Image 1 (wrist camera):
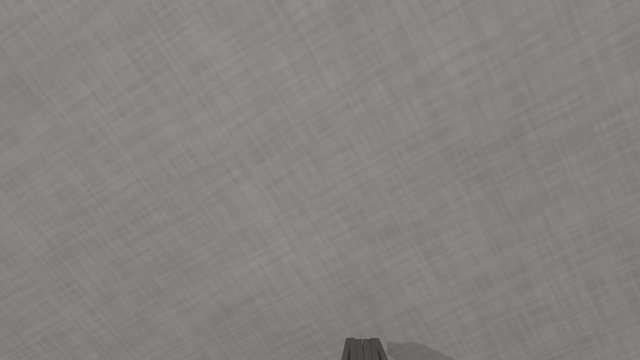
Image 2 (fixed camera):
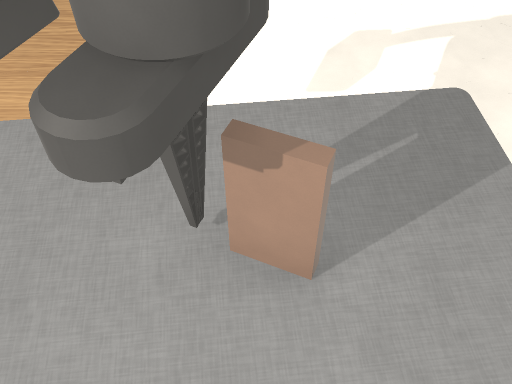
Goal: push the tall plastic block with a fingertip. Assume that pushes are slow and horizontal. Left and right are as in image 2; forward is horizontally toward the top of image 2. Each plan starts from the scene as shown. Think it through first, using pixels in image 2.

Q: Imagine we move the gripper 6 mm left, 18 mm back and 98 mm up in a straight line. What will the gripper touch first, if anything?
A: Path of the gripper's tip: (196, 221) to (162, 127)
Height above the table: 9 mm to 106 mm
Nothing is in the way.
Answer: Nothing

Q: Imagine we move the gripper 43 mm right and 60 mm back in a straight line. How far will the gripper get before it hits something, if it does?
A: Path of the gripper's tip: (196, 221) to (264, 303)
Height above the table: 9 mm to 9 mm
After 25 mm, a finger hits the tall plastic block at (221, 135).
Answer: About 25 mm
